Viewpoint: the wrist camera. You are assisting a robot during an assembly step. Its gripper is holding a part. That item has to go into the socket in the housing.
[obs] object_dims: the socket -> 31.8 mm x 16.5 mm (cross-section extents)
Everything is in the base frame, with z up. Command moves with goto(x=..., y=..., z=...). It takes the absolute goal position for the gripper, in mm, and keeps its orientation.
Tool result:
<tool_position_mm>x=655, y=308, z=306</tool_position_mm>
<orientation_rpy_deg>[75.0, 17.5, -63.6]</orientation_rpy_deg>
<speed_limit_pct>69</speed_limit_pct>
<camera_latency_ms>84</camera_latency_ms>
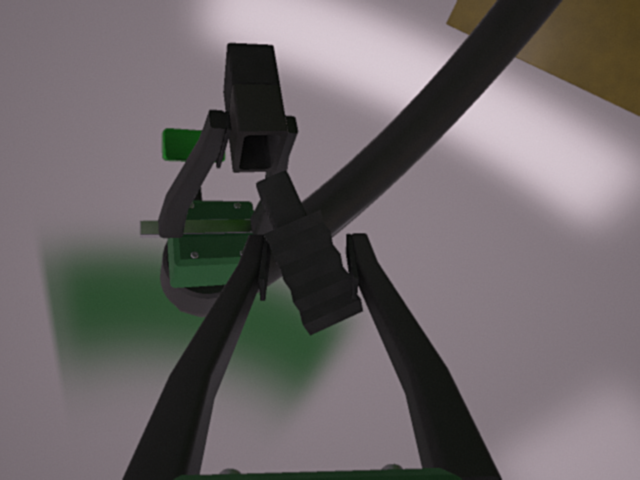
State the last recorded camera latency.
84 ms
